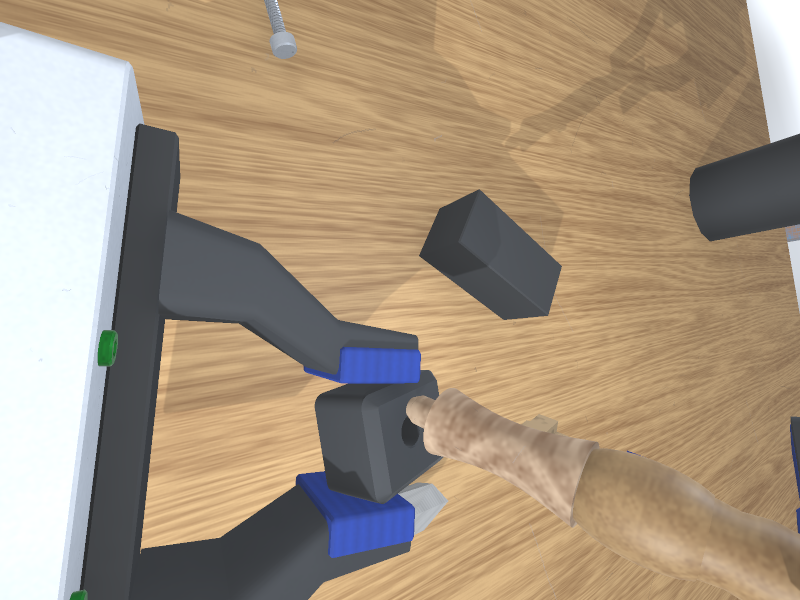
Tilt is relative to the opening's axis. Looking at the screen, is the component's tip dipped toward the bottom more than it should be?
No
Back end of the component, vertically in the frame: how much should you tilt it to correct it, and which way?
17°, up
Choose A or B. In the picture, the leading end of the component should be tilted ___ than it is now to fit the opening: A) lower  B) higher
A
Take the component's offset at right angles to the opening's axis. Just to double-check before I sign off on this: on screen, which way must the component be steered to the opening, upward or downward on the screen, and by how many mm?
Downward, 5 mm
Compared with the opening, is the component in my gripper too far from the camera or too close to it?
It's too close to the camera.
